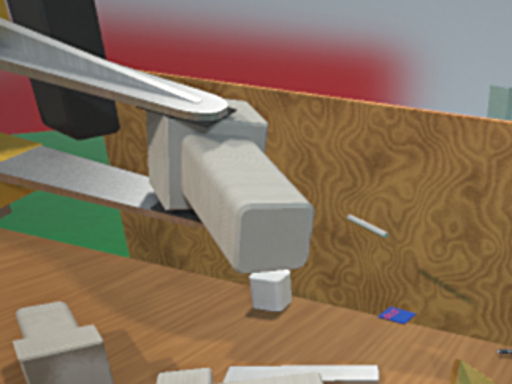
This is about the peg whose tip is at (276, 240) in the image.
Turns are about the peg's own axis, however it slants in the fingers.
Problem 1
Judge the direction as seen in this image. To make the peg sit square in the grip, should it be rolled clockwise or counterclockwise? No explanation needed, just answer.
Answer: counterclockwise
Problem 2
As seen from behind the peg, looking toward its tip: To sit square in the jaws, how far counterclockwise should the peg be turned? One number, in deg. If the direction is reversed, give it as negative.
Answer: -4.4
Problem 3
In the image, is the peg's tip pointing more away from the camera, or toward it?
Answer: toward
